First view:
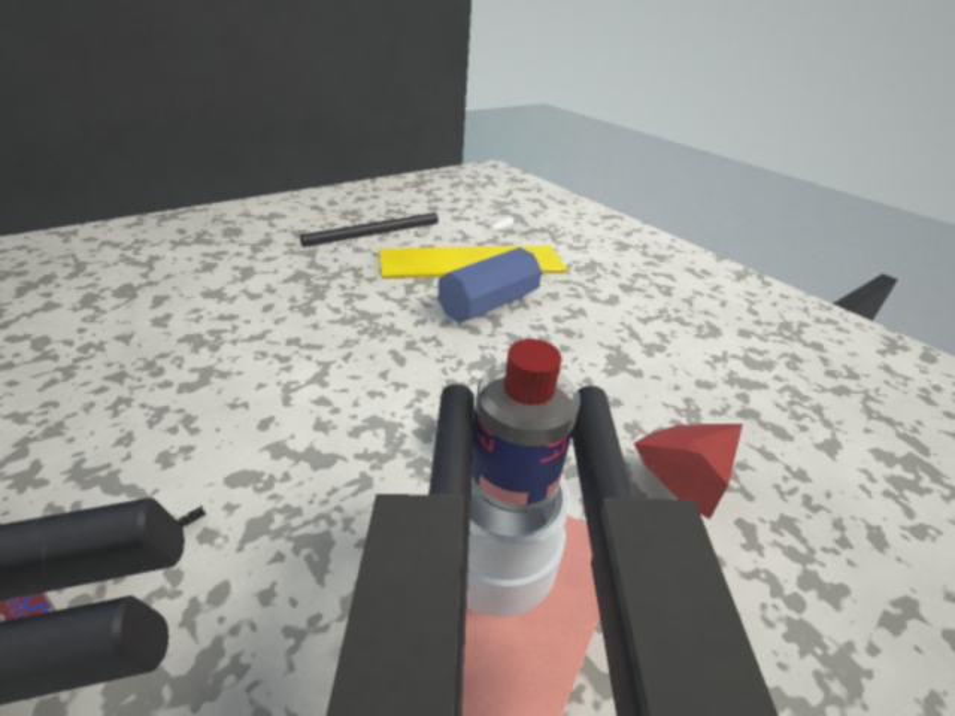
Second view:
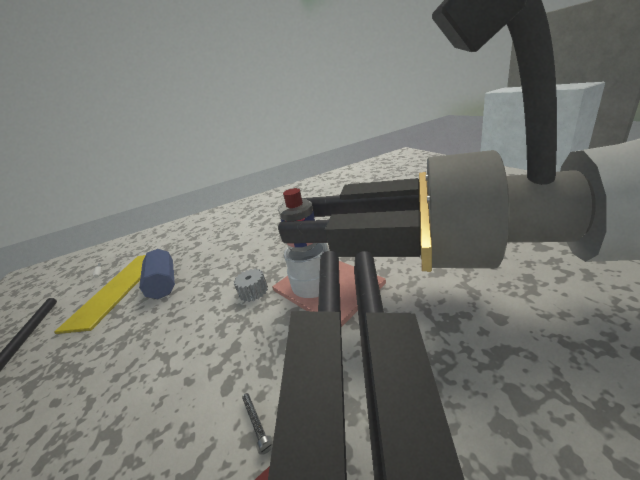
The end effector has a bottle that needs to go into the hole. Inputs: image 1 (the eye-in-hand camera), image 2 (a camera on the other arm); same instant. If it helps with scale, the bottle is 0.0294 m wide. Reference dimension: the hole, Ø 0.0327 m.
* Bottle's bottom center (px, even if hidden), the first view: [513, 478]
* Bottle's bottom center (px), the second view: [303, 244]
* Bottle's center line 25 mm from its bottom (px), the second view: [298, 220]
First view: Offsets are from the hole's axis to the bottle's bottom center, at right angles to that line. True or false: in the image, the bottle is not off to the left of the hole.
True
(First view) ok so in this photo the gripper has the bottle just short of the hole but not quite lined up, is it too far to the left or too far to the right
too far to the right
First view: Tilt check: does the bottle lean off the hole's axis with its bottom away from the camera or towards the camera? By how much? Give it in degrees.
2.1 deg away
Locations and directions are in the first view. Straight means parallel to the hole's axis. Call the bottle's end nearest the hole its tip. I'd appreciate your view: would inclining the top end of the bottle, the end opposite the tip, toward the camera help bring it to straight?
No
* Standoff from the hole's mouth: 0.43 cm
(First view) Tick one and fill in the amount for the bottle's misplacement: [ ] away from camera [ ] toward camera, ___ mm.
Away from camera, 1.7 mm
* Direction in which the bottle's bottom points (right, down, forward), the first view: [-0.05, 0.78, 0.62]
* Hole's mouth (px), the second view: [305, 249]
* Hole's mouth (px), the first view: [508, 490]
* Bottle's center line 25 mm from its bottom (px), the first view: [522, 425]
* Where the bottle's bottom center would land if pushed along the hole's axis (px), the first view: [512, 486]
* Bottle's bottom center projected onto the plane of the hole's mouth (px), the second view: [304, 248]
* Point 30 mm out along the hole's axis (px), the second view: [297, 220]
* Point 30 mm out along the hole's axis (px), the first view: [518, 425]
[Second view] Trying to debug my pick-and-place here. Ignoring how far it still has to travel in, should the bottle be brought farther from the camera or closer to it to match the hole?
Closer
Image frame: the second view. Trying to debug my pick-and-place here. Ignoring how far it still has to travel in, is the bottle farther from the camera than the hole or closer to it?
Farther
